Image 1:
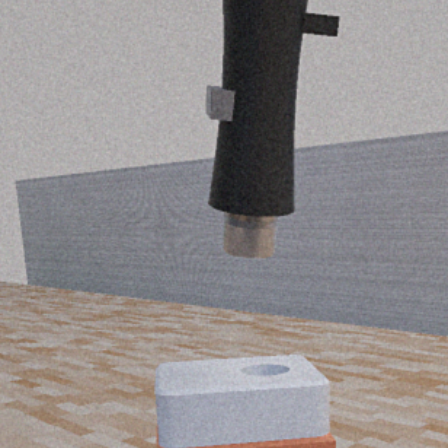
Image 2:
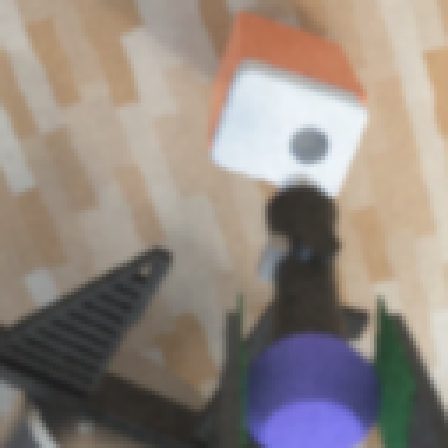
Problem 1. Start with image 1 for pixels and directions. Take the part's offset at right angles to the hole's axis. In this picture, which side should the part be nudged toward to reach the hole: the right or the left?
It should be nudged toward the right.
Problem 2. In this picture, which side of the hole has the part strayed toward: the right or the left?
It has strayed toward the left.
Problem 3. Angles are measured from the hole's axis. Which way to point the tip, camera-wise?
Toward the camera.
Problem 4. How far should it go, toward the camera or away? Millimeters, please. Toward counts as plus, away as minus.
-3.7 mm
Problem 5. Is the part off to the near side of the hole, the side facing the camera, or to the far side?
near
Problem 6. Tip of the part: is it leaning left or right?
Left.
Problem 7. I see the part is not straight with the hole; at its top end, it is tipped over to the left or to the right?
It is tipped to the right.
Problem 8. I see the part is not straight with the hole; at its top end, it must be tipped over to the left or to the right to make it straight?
It must be tipped to the left.
